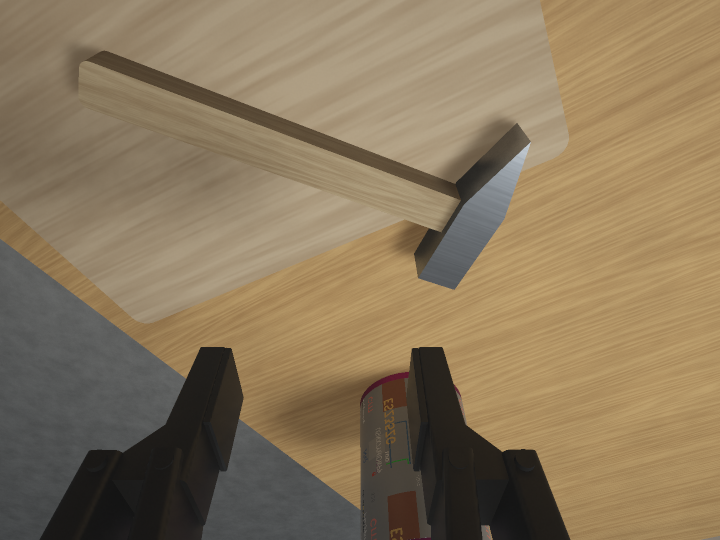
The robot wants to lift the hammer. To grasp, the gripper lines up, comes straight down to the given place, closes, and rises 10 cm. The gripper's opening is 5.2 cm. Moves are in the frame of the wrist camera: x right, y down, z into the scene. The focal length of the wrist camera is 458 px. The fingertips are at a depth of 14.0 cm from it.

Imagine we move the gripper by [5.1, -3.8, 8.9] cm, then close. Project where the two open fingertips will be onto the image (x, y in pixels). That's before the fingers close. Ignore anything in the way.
[388, 256] and [492, 256]

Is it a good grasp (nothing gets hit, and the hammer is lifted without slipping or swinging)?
Yes

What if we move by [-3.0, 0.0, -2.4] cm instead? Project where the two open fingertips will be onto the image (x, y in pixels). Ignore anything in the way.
[93, 394] and [299, 394]

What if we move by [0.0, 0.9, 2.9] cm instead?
[259, 380] and [400, 380]

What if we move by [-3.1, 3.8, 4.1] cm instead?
[188, 445] and [320, 445]

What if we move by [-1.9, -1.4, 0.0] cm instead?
[176, 326] and [347, 326]
